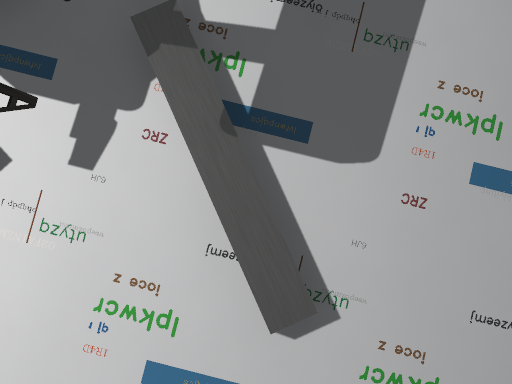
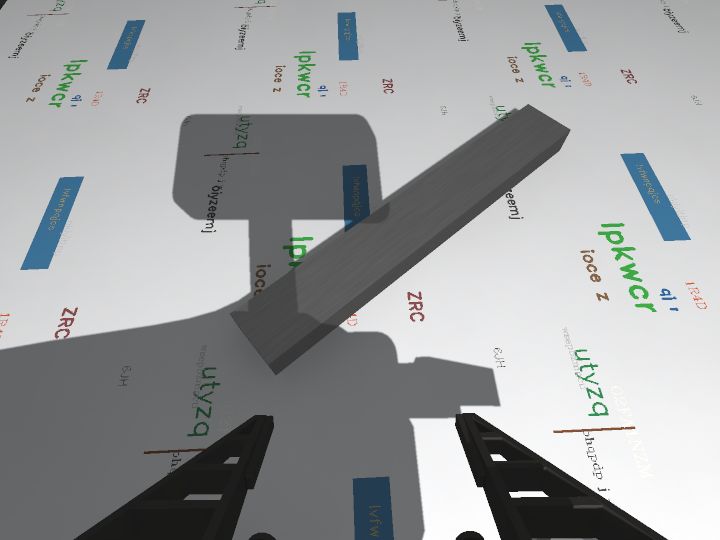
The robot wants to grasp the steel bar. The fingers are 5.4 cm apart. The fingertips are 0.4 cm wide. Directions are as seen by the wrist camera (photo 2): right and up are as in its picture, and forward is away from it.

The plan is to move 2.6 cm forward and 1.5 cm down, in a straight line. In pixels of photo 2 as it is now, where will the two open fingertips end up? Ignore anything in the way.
[289, 436] and [439, 435]

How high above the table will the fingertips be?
1.1 cm

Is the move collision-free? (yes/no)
yes

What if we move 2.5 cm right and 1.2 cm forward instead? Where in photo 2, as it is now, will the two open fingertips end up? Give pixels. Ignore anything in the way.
[357, 407] and [522, 405]

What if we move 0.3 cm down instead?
[274, 431] and [455, 429]

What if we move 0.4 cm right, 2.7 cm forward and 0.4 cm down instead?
[300, 404] and [449, 402]

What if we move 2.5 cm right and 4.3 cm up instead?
[359, 276] and [540, 274]

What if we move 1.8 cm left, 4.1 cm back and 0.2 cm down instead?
[142, 508] and [414, 506]
